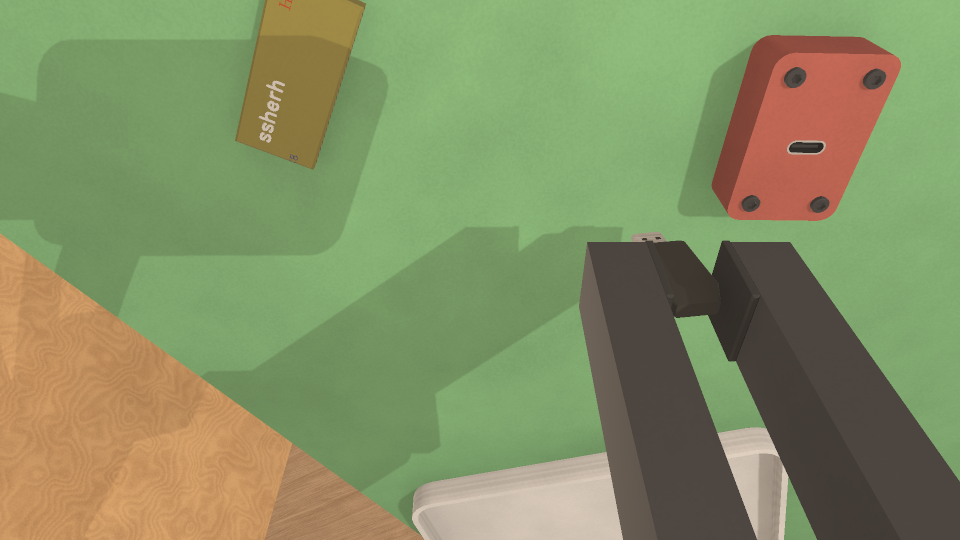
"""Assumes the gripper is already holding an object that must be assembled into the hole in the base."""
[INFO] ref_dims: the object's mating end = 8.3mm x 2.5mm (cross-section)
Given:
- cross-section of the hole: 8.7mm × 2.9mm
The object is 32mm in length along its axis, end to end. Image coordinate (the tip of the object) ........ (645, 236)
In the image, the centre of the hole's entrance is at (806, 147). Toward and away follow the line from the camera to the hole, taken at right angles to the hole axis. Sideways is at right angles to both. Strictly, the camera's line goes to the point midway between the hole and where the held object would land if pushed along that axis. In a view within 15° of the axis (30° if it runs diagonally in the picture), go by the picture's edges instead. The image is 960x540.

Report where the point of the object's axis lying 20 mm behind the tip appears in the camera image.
(676, 279)

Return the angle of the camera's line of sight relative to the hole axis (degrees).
38°

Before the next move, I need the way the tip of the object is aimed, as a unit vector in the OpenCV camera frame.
[-0.13, -0.56, 0.82]

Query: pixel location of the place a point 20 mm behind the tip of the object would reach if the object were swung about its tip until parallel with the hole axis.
(665, 283)

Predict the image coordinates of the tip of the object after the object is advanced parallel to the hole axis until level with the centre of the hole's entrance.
(640, 222)

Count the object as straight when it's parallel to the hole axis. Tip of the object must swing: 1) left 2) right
2

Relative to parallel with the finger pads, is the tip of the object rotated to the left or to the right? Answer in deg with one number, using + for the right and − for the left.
-8

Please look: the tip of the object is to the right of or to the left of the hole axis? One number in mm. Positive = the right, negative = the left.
-43.5

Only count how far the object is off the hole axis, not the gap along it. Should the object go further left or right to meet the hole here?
right
